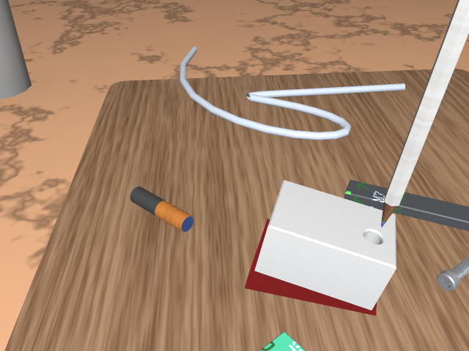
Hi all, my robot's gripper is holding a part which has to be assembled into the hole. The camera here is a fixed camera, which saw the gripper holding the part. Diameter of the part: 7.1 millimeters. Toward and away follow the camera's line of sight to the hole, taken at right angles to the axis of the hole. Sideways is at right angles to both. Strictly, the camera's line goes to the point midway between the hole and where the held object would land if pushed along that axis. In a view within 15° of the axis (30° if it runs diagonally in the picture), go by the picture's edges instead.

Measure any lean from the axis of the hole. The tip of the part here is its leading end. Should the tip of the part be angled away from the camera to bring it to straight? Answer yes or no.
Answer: no

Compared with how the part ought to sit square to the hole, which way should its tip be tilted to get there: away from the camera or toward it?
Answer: Toward it

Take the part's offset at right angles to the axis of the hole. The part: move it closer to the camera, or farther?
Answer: Closer

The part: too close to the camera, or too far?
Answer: Too far

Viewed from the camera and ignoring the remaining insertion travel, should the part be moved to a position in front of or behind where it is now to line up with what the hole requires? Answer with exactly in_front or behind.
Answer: in_front

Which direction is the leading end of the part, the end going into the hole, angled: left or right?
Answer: right

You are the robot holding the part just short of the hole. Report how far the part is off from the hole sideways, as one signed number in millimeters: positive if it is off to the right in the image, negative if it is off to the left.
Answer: +1.1 mm
